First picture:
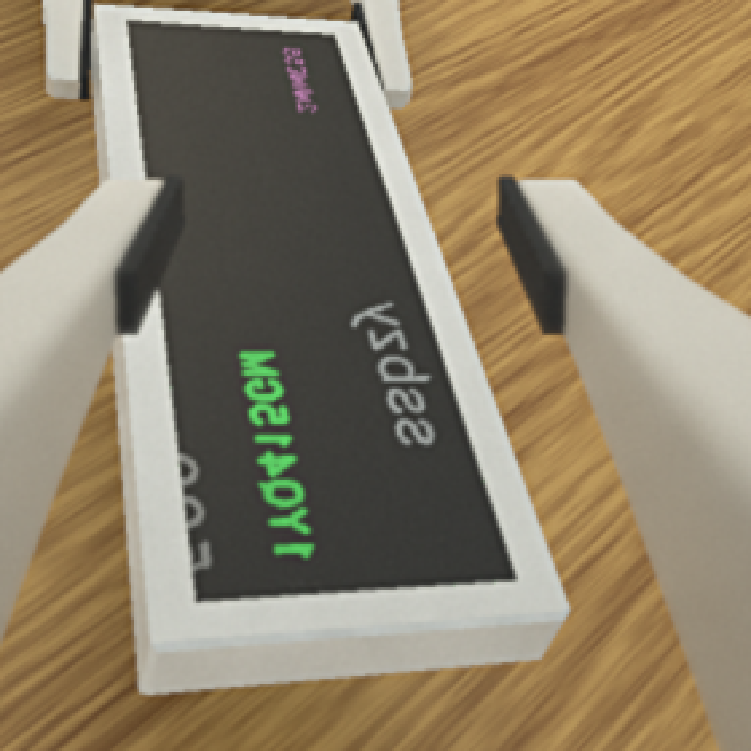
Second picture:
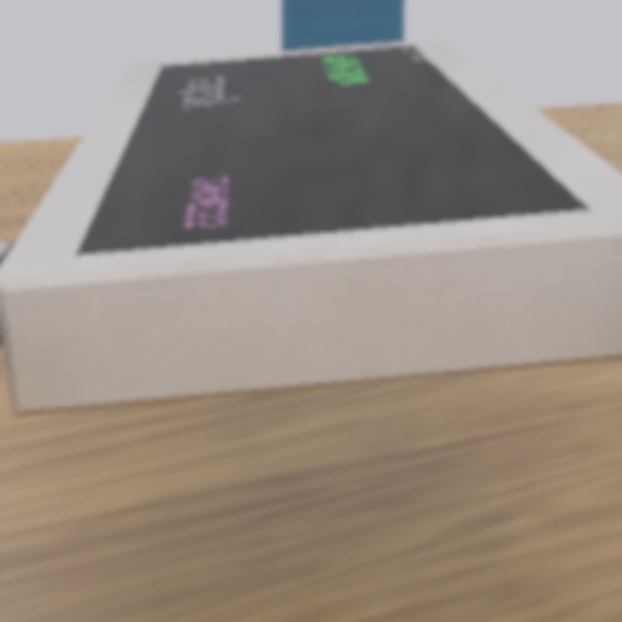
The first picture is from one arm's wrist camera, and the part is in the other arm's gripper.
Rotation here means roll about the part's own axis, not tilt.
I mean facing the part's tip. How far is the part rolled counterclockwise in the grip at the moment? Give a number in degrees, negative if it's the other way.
-4.3

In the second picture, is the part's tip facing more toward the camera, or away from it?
away

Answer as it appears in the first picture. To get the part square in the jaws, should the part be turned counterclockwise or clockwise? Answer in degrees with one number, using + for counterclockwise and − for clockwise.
4.3

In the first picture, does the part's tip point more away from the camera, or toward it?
toward
